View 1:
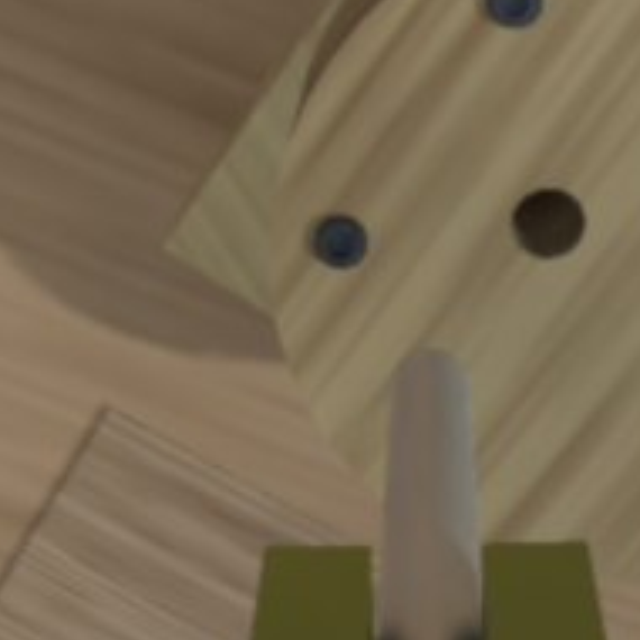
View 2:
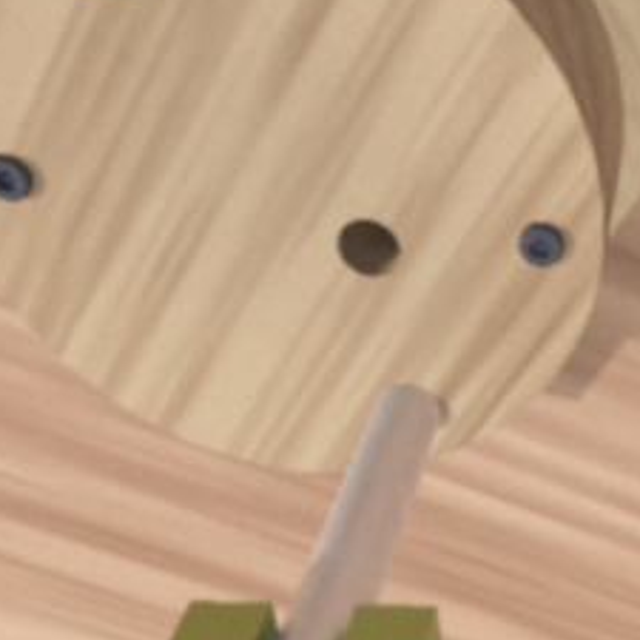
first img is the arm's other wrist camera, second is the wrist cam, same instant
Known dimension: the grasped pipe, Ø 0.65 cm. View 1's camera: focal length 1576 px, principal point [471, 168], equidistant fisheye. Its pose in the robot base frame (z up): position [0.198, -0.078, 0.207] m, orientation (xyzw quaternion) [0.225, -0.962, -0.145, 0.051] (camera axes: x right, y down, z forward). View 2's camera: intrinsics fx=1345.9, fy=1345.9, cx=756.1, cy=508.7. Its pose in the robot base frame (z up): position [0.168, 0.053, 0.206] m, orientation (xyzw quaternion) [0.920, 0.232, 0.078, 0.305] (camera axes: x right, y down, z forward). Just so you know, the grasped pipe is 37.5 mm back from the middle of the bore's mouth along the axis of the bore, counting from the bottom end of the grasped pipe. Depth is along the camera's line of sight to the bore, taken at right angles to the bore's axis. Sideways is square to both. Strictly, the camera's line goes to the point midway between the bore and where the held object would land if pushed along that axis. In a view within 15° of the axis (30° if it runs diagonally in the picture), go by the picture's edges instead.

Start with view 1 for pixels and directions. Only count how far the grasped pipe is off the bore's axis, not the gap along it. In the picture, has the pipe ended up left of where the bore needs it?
Yes
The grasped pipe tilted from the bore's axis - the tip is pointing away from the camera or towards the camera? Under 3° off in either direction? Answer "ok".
ok
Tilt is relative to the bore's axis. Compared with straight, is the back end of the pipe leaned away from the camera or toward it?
Away from the camera
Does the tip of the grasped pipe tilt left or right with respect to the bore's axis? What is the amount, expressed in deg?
right, 0.8°
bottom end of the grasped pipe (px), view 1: [429, 383]
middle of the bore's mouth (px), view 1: [548, 223]
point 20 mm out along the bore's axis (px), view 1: [565, 296]
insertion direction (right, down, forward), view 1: [-0.03, -0.30, 0.95]
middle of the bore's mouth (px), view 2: [368, 248]
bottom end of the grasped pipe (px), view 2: [409, 411]
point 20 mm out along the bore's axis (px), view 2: [328, 327]
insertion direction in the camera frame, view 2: [0.00, -0.60, 0.80]
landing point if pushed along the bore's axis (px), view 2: [470, 248]
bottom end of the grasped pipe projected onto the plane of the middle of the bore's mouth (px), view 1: [426, 228]
